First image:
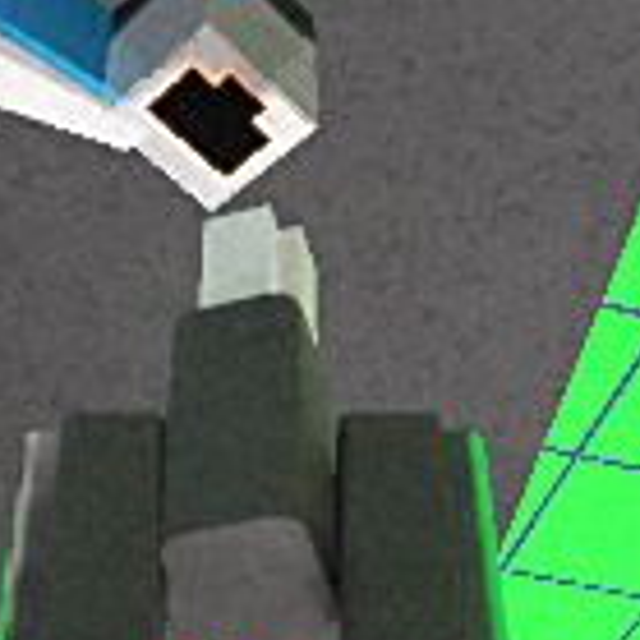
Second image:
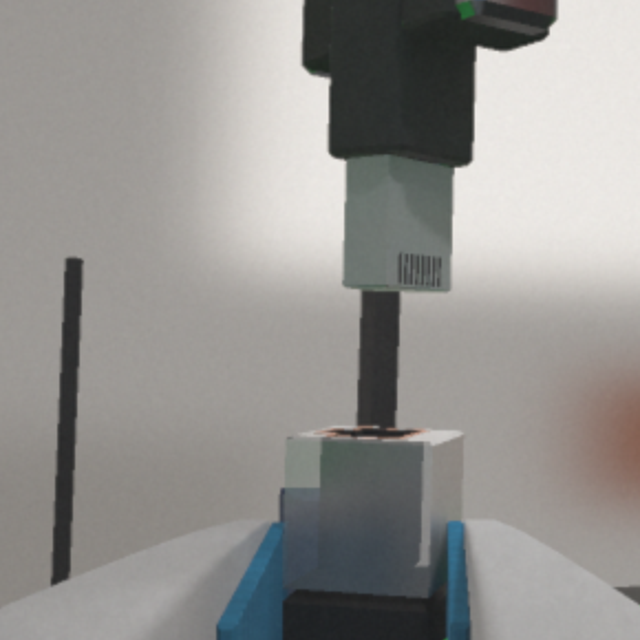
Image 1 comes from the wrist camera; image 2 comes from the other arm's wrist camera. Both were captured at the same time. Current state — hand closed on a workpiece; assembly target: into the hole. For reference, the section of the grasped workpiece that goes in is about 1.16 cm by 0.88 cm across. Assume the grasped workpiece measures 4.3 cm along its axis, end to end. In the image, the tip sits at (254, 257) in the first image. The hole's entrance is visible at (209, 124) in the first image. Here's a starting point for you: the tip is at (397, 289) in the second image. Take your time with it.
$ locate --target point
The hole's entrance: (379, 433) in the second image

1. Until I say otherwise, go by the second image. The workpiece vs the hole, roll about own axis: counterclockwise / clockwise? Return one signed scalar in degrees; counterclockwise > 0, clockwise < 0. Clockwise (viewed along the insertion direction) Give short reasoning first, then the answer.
Across its tip, its midline runs from (369, 290) to (426, 289)
Matched to the hole, that would run from (361, 289) to (434, 290)
So it's rolled about 27° clockwise
So: -27
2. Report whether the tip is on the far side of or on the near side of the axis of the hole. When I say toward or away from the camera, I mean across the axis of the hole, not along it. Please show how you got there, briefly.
The second image: tip at (397, 289), hole at (379, 433)
The first image: tip at (254, 257), hole at (209, 124)
Let g be the gap along the axis, d the offset away from the second image's camera, and s the offset to the right in the second image
s ≈ 1.6 mm
In the second image it looks 16.7 mm out along the axis: 1.0 g + 0.08 d = 16.7
In the first image it looks 5.0 mm across the axis (right is positive): 0.88 d - 0.47 s = 5.0
Solving: g = 16.2 mm, d = 6.5 mm
So: far side
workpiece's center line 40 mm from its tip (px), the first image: (251, 559)
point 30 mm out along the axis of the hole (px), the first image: (201, 309)
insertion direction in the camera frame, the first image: [0.01, -0.73, 0.68]
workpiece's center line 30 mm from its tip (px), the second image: (404, 32)
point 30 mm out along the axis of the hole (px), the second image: (387, 162)
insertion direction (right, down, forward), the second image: [-0.03, 1.00, -0.01]
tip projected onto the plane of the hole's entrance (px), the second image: (393, 428)
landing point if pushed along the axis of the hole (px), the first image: (254, 163)
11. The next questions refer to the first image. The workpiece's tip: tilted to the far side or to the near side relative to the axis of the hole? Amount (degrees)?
0 deg
